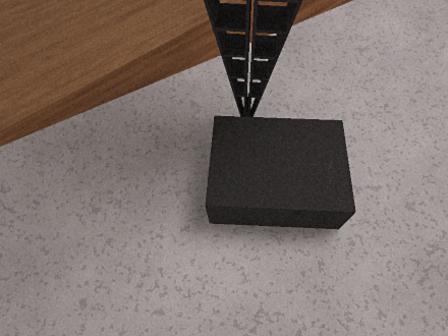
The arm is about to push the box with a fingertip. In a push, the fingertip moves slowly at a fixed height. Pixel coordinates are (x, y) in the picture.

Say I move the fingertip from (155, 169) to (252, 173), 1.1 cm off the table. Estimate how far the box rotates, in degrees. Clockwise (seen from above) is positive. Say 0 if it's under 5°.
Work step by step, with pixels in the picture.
In the picture, it goes mostly right.
The center of mass is at (276, 171).
The push's line passes through the center of mass.
Pushing right, through the center of mass, slides it with almost no turn.
Answer: 0
